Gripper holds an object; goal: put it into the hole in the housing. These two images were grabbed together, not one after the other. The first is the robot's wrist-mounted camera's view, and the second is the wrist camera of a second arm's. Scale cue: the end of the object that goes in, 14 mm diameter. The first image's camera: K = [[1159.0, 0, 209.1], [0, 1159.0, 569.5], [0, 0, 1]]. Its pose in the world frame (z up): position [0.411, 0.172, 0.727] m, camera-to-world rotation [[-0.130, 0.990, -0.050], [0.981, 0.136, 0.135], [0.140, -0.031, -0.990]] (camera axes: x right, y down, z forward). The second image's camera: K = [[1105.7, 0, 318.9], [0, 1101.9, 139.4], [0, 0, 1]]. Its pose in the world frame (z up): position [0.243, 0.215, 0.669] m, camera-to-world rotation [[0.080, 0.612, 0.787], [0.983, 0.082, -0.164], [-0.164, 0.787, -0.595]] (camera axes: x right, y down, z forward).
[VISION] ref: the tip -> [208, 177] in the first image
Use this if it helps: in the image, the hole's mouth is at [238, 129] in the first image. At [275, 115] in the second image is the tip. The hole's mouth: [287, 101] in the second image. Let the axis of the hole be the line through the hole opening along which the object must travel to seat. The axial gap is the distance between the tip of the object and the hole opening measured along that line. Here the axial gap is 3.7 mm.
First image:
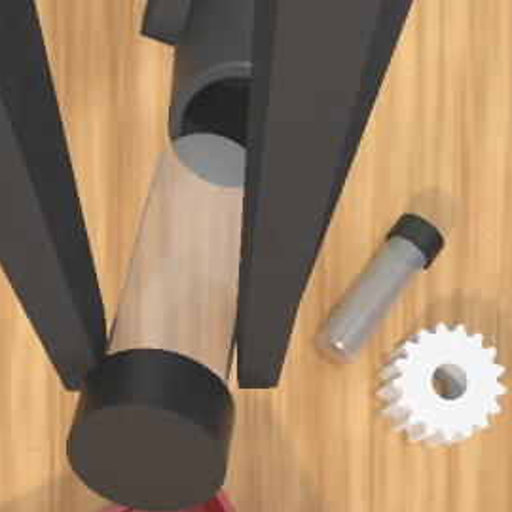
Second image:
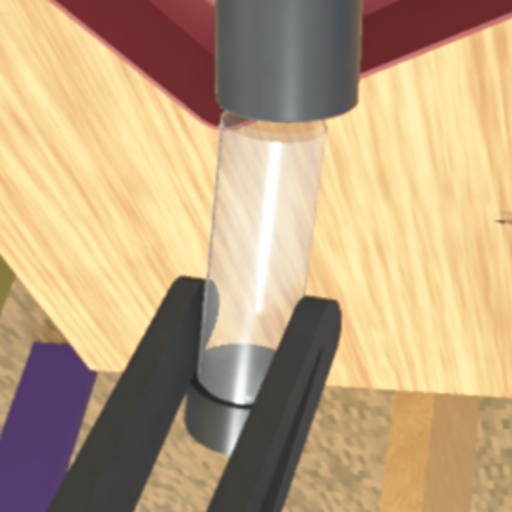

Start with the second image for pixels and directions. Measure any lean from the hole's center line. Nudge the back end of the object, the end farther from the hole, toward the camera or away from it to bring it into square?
Toward the camera
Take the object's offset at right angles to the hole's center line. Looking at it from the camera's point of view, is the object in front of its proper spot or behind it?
behind
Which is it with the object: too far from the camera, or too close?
Too far from the camera, 5.6 mm.
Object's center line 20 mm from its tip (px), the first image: [185, 281]
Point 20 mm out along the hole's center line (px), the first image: [235, 230]
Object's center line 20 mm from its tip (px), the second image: [260, 250]
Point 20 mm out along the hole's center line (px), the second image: [285, 246]
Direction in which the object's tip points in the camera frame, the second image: [0.12, -0.92, -0.37]
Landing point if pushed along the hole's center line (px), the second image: [275, 88]
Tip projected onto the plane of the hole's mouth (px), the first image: [209, 160]
